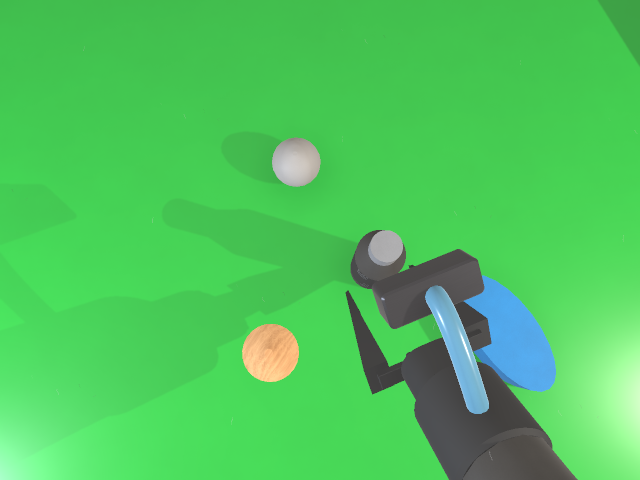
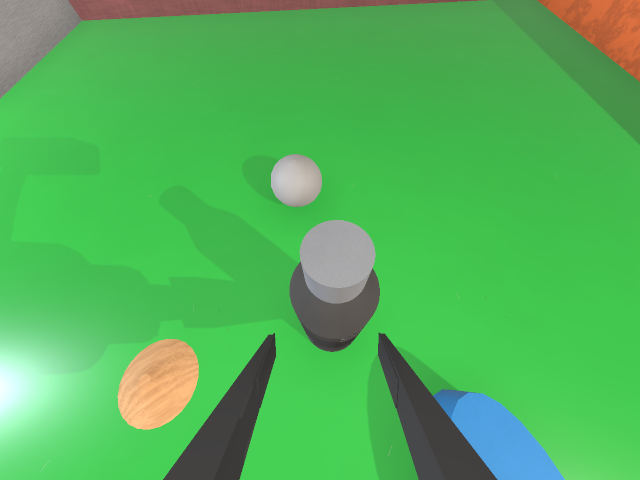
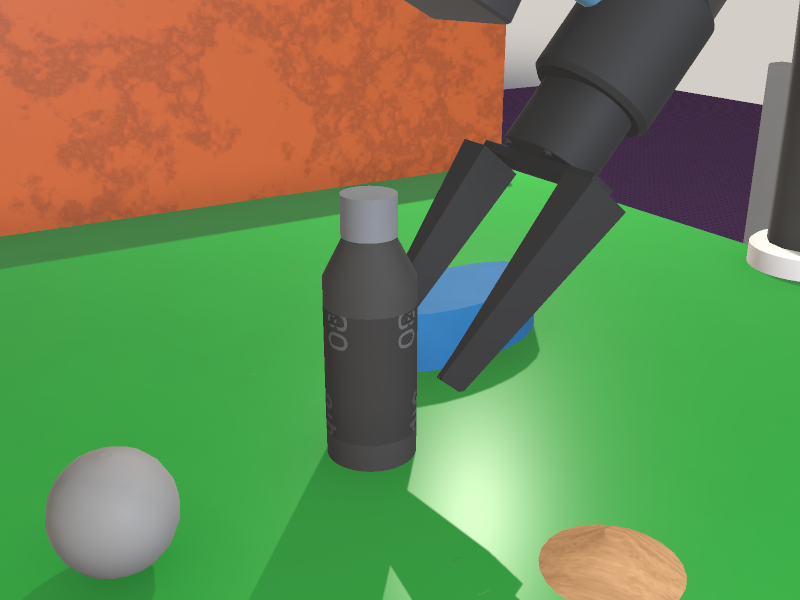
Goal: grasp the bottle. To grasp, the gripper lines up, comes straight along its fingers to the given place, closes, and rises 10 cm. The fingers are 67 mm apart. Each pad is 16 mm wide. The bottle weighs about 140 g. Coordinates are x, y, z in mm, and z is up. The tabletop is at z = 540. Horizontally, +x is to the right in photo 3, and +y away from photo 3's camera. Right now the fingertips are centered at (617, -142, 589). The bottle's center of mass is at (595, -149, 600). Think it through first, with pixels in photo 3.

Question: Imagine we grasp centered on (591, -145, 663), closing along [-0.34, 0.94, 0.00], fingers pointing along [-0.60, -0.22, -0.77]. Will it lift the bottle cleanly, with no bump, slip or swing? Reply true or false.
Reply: Open fingertips: (340, 205) and (382, 242)
Their height above the table: 123 mm
Way in: clear.
The fingers overlap it by 23 mm from their tips.
Width at the pads: 28 mm
Once gripped, the pads press on it head-on.
Weight: about 140 g
Center of mass: (370, 344)
The pads can hold that.
Answer: true
